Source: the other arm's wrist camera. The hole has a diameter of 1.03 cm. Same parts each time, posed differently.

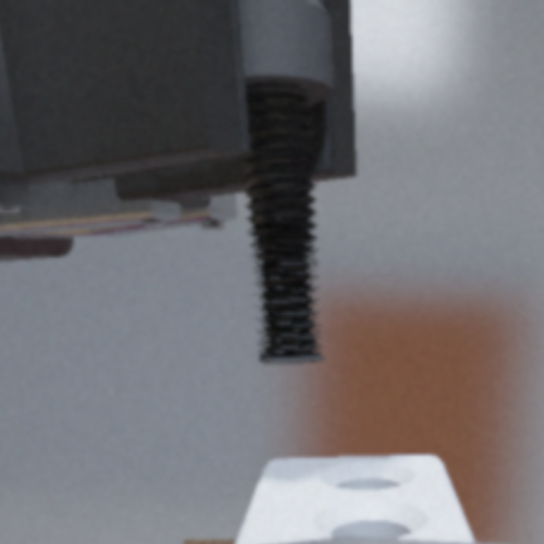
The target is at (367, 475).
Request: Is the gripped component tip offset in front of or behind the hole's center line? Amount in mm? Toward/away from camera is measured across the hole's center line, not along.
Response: 8 mm behind

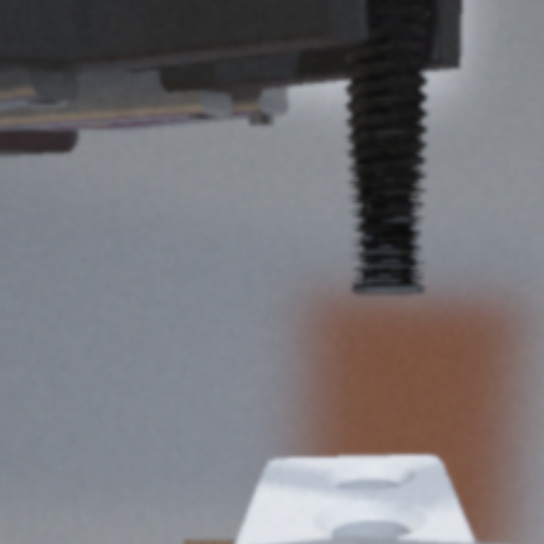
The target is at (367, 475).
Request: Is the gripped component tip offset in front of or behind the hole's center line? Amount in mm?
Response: 3 mm in front

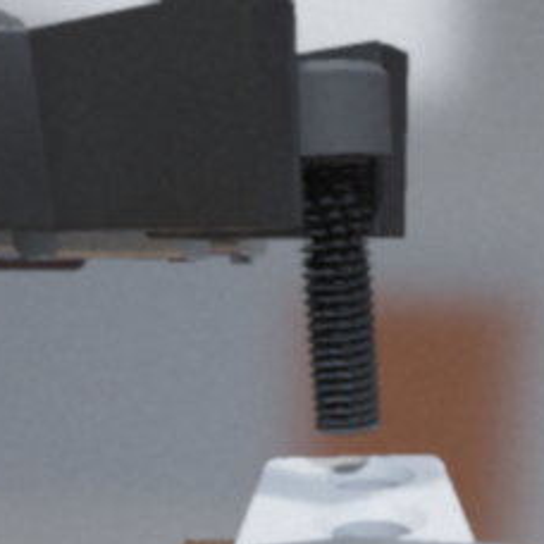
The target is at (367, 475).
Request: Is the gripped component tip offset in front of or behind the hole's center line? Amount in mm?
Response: 2 mm behind

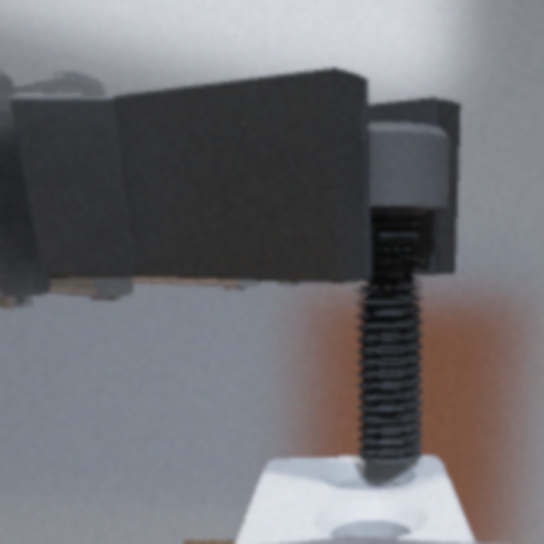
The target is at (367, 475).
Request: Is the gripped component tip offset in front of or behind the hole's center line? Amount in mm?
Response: 5 mm behind

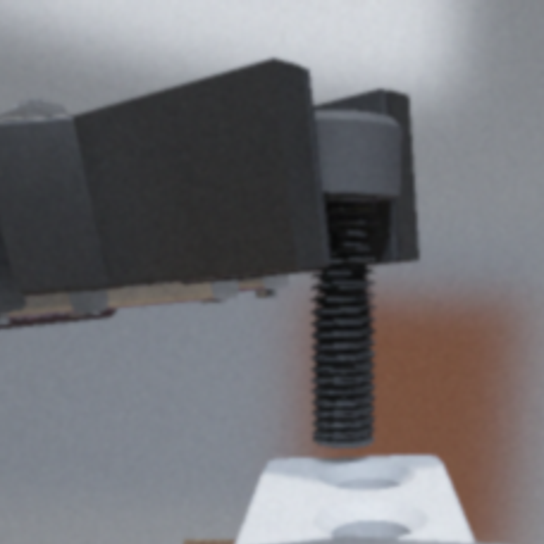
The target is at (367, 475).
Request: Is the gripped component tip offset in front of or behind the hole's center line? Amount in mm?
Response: 8 mm behind

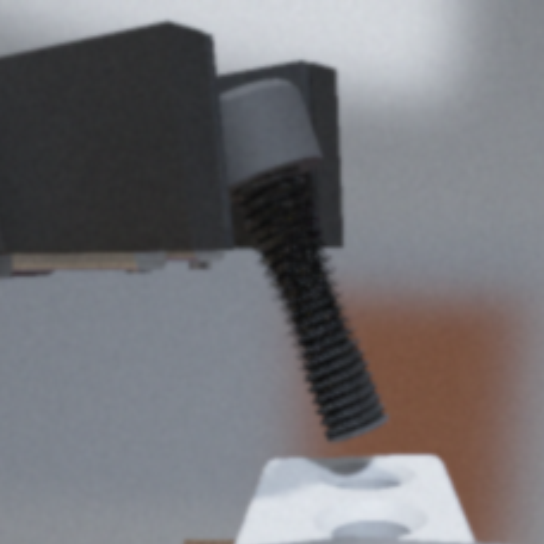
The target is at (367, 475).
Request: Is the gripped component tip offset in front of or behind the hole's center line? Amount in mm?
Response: 1 mm behind

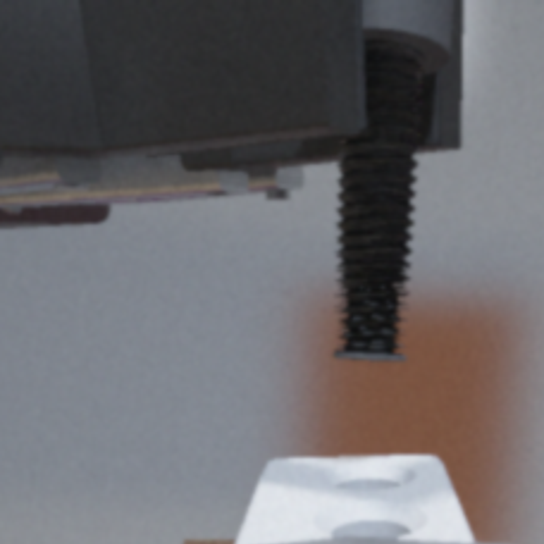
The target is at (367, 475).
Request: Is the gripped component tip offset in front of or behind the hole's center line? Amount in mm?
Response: 5 mm in front

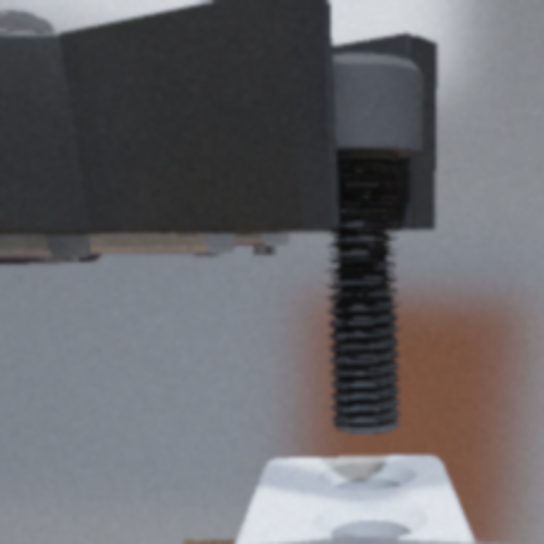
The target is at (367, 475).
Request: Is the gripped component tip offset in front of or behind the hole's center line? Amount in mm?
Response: 0 mm
